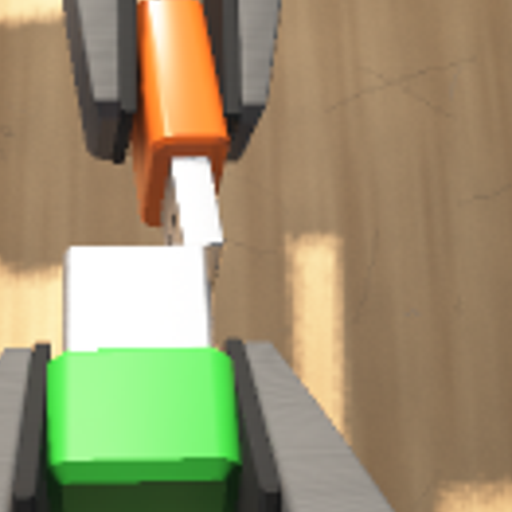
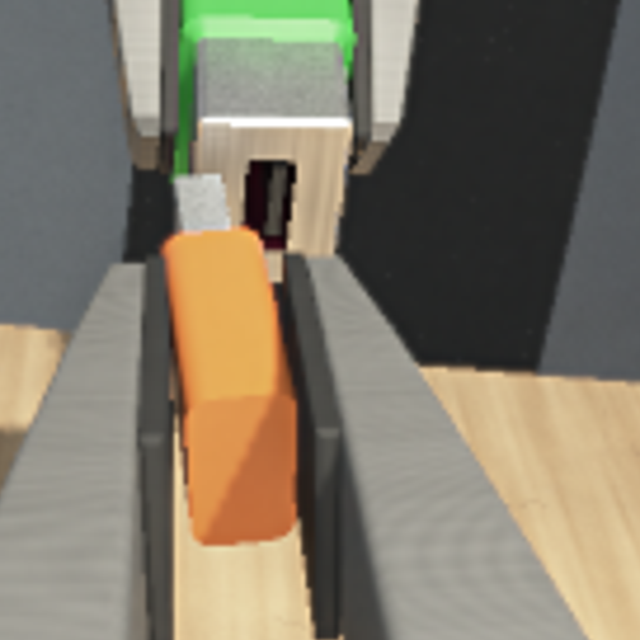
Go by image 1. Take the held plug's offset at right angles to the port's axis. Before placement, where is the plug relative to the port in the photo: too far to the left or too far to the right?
It's too far to the right.
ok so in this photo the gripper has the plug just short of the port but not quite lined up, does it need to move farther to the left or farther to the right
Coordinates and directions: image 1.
farther to the left
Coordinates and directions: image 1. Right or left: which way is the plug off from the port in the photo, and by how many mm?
Right, 7.0 mm
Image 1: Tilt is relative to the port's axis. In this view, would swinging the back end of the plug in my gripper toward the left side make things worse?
Yes
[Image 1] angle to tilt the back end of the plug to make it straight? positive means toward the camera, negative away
-6.5°
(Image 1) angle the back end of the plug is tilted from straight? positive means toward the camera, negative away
+6.5°
